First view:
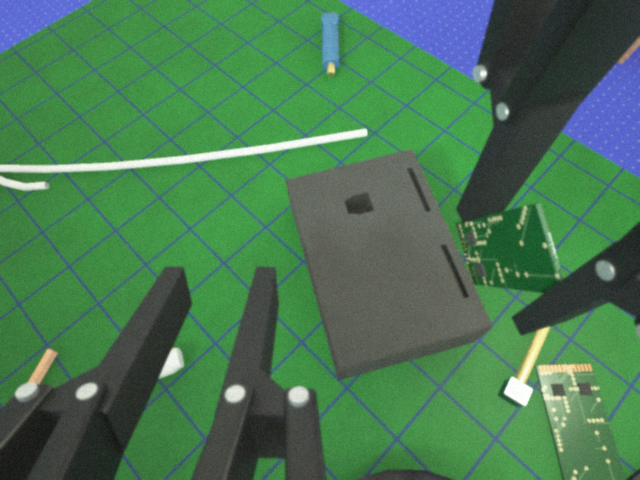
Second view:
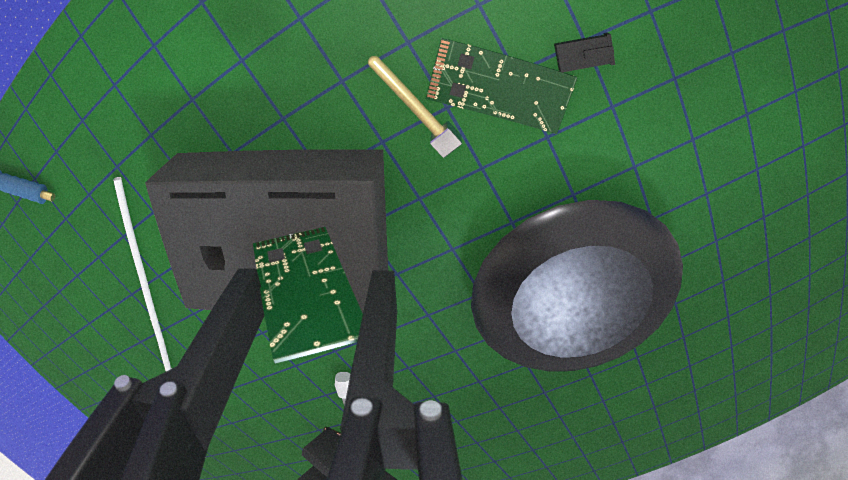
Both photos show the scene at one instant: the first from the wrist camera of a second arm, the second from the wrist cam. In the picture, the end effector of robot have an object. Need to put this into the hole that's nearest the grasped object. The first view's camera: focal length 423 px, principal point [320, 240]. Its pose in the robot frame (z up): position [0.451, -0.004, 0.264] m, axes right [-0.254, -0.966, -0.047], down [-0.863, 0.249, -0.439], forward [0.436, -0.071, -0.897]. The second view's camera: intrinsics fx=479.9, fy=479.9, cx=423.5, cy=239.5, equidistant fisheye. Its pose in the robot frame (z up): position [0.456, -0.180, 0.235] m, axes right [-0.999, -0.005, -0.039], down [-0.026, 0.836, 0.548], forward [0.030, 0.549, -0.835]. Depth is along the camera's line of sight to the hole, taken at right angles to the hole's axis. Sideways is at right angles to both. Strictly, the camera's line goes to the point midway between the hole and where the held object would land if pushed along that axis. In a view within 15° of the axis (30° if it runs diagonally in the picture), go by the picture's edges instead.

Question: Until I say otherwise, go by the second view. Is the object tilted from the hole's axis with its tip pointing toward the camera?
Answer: no

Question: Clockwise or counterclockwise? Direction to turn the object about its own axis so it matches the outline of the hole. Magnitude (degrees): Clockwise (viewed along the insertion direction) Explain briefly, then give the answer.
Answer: Across its tip, its midline runs from [253, 244] to [325, 228]
Matched to the hole, that would run from [252, 243] to [325, 229]
So it's rolled about 2° counterclockwise
Final answer: 2° clockwise
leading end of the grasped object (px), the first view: [465, 253]
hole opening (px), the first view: [454, 270]
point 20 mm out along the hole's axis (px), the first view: [464, 254]
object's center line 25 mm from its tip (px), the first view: [491, 251]
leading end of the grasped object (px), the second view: [289, 236]
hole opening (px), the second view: [301, 195]
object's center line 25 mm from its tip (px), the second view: [299, 272]
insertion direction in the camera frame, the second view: [0.04, -0.55, 0.84]
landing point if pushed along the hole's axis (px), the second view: [307, 200]
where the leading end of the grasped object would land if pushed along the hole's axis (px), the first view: [451, 275]
